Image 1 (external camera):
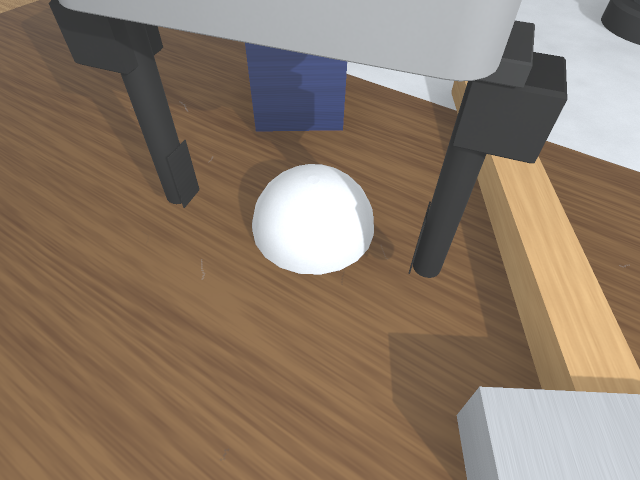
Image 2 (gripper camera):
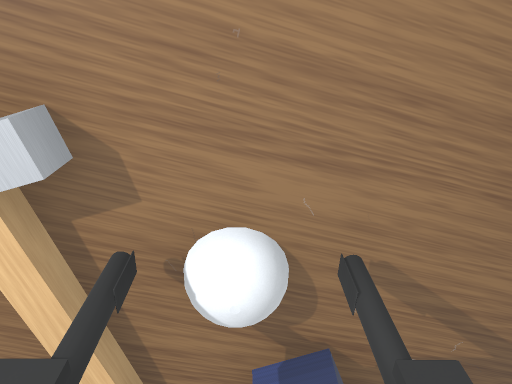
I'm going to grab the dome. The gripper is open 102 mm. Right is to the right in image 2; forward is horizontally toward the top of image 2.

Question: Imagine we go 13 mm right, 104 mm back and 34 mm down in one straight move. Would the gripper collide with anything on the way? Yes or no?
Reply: Yes
